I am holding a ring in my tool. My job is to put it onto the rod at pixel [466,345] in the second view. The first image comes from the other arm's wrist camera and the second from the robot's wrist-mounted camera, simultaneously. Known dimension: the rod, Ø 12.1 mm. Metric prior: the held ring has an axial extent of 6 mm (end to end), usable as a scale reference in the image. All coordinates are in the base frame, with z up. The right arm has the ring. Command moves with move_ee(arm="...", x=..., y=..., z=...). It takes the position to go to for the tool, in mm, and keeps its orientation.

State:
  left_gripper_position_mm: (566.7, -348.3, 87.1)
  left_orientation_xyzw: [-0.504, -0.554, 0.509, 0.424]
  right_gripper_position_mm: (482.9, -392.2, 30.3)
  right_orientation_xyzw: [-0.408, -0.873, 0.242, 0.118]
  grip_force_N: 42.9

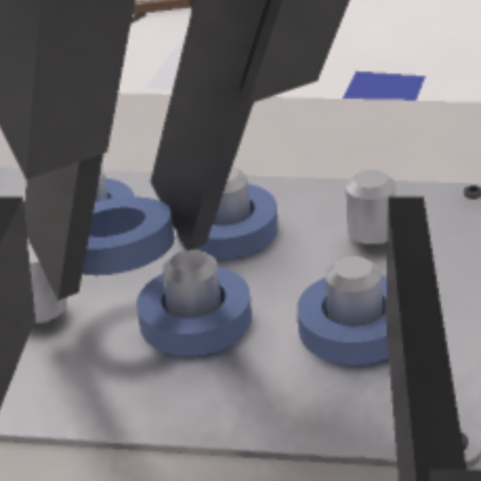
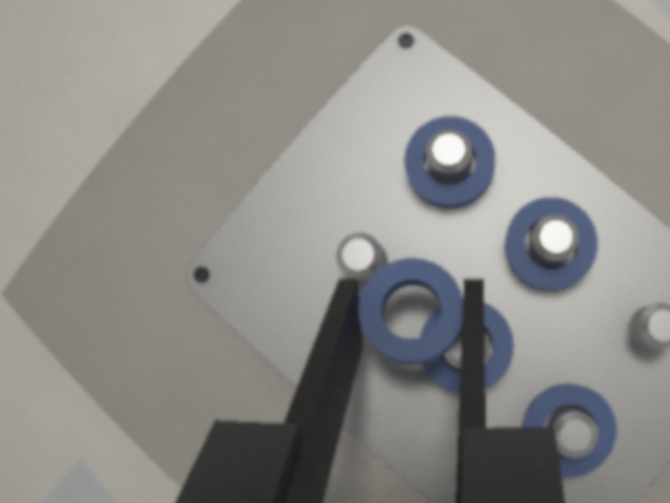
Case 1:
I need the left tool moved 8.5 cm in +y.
move_ee(arm="left", x=566.7, y=-263.3, z=87.1)
